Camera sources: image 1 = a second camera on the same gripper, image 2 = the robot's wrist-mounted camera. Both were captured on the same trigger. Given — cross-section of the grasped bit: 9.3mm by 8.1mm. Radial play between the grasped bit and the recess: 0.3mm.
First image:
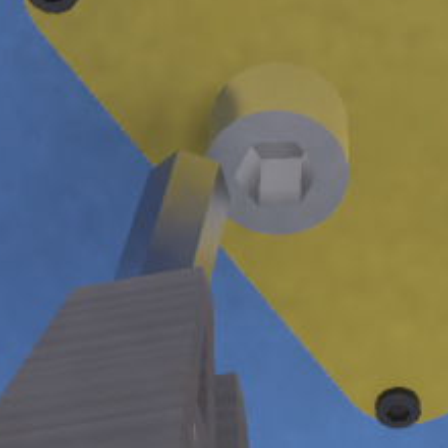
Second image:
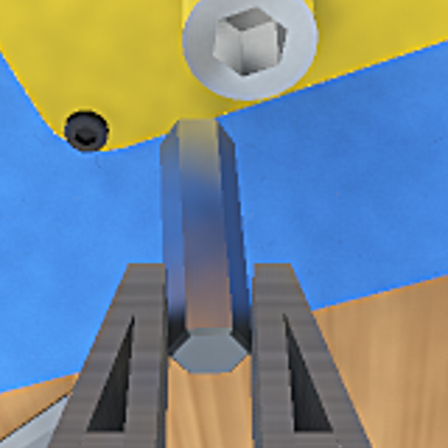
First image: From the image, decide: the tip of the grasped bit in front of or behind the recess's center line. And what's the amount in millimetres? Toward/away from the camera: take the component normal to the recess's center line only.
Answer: In front, 3.8 mm
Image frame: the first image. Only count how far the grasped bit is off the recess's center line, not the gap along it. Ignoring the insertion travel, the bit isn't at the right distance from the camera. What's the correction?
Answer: Move it farther from the camera.
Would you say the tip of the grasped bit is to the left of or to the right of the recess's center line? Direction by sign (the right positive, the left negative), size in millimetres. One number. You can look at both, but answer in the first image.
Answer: -9.6
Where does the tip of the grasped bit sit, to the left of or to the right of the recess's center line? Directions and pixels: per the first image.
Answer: Left
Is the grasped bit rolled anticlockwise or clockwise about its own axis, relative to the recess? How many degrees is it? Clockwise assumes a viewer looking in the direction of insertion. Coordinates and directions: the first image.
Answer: Clockwise, 22°
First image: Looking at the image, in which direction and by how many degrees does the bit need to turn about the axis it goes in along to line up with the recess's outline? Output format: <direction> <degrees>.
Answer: counterclockwise 22
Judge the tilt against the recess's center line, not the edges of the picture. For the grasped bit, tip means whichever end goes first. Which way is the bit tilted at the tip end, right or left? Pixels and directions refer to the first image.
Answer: Right
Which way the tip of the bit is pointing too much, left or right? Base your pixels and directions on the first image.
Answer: It points too much to the right.
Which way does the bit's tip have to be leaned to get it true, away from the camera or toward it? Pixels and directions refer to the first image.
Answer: Away
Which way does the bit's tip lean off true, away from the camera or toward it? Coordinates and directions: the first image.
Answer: Toward
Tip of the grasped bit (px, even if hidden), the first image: (190, 181)
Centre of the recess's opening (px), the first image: (276, 174)
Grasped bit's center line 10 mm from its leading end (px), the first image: (175, 236)
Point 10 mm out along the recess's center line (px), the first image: (274, 220)
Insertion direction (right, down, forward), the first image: [0.00, -0.59, 0.81]
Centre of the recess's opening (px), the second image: (249, 42)
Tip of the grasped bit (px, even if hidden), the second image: (197, 141)
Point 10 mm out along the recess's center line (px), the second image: (252, 87)
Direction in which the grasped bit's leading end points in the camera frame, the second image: [-0.05, -0.80, 0.60]
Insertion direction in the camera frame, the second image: [0.00, -0.73, 0.68]
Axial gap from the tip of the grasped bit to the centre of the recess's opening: 9.8 mm
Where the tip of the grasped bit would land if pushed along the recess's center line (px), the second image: (197, 96)
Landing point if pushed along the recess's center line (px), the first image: (197, 137)
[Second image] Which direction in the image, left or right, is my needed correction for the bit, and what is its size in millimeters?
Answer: Right, 6.9 mm
